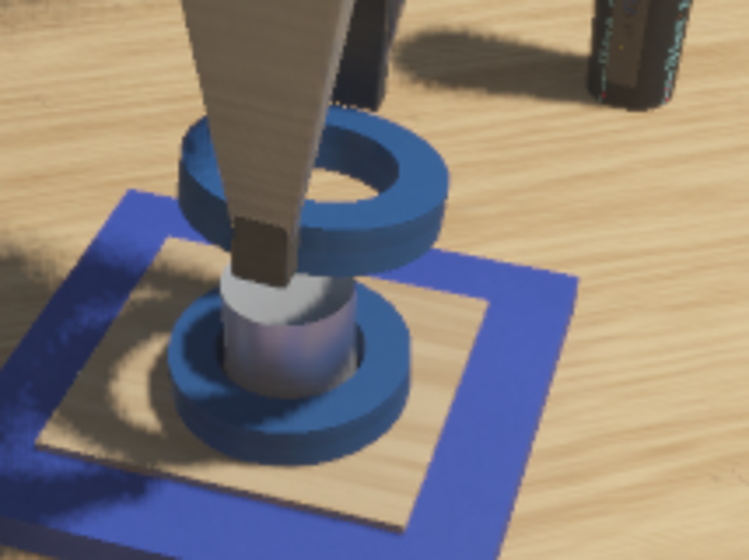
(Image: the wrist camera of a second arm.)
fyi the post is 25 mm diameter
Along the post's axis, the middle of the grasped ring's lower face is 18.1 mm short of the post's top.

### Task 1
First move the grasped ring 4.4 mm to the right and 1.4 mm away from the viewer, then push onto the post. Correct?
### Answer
Not yet. That move goes the wrong way. Swing the grasped ring's top 8° to the left and 7° toward the viewer, pivoting on its bottom. Move the grasped ring 4.4 mm to the left and 1.4 mm away from the viewer. Then push it straight on.
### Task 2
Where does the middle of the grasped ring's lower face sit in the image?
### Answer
[310, 207]
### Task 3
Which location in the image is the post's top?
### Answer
[288, 281]
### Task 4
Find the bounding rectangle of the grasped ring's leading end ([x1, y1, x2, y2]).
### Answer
[176, 144, 440, 277]
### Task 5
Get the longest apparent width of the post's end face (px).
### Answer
136 px
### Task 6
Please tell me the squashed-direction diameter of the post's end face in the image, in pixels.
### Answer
86 px
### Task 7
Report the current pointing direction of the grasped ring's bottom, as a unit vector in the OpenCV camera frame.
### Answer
[-0.15, 0.81, 0.56]
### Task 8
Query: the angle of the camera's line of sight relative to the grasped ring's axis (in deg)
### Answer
61°
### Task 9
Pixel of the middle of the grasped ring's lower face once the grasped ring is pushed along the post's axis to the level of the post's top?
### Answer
[312, 285]
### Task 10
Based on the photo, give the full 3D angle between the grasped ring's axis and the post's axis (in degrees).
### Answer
11°
